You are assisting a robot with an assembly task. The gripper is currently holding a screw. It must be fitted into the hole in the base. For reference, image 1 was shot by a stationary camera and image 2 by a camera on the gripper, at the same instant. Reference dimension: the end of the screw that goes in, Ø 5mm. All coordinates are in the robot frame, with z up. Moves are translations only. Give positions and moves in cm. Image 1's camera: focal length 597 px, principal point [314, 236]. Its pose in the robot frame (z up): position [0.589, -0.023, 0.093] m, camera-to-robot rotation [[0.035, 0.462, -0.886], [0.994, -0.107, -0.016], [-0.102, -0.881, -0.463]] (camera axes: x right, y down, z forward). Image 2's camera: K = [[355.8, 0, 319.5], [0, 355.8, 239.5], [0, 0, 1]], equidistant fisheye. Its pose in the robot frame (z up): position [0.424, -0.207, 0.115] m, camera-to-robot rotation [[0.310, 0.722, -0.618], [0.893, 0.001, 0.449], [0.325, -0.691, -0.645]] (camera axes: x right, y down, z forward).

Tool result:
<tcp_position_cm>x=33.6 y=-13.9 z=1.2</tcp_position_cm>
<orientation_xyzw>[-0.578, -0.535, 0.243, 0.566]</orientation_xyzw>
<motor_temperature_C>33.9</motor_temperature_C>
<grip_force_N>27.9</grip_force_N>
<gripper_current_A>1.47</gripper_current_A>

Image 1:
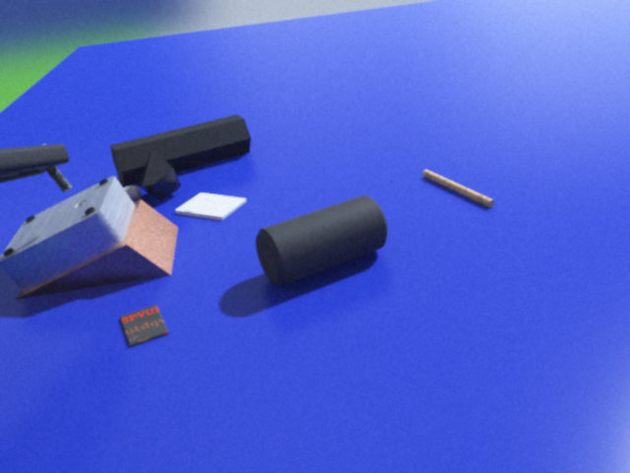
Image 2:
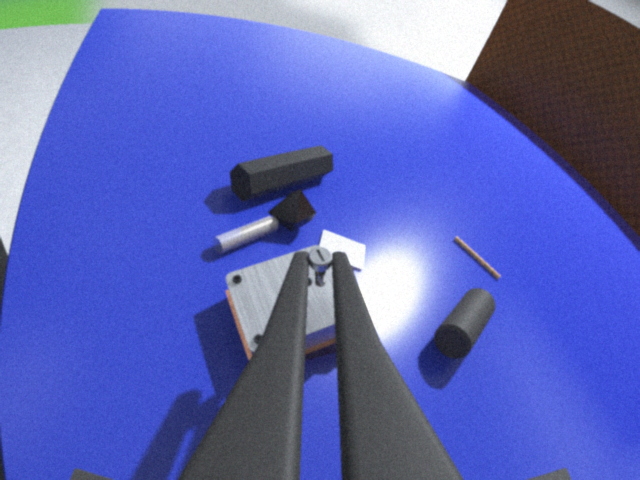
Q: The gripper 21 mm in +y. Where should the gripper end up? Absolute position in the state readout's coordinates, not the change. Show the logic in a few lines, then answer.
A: Now at x=33.6 y=-13.9 z=1.2
Move by x=0.0 y=2.1 z=0.0
x: 33.6 + 0.0 = 33.6
y: -13.9 + 2.1 = -11.8
z: 1.2 + 0.0 = 1.2
=> x=33.6 y=-11.8 z=1.2
